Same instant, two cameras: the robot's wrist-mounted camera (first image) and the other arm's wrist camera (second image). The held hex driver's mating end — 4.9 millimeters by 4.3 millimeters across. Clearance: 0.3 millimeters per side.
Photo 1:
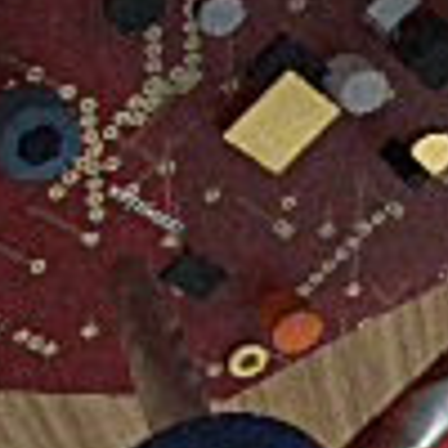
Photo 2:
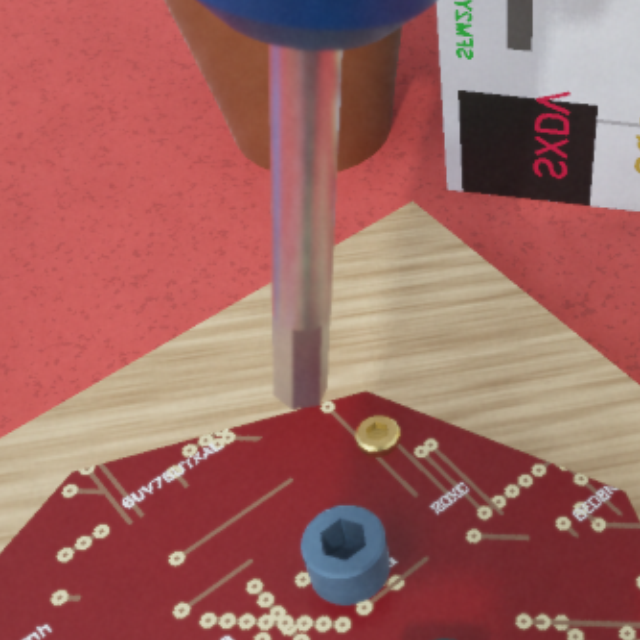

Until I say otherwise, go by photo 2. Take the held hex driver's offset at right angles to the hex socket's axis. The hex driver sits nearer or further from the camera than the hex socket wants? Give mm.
Nearer, 1.0 mm.
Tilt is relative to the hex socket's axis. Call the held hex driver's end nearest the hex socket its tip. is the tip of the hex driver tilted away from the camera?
no
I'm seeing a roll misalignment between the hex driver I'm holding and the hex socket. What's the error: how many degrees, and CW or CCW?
23° CW
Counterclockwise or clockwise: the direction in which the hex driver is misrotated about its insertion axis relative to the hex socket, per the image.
clockwise
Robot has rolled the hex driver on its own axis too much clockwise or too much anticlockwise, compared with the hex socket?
clockwise
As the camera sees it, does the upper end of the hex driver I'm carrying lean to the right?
Yes
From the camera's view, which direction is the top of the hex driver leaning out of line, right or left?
Right
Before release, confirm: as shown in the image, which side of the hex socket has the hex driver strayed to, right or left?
Left
